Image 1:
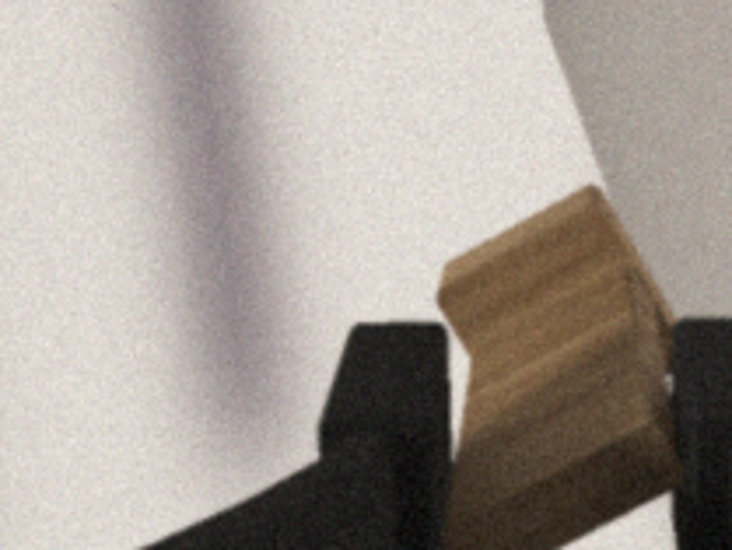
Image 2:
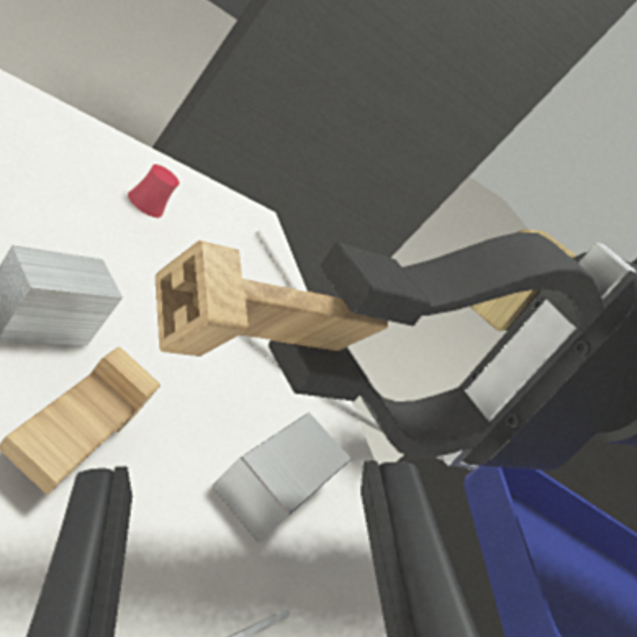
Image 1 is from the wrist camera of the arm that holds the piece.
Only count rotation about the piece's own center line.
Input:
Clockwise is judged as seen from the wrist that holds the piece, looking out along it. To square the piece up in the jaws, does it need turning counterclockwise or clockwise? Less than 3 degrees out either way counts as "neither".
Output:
clockwise
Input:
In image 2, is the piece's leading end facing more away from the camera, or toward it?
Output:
toward
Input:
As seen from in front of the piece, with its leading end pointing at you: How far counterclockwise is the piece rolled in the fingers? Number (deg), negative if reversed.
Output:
-29
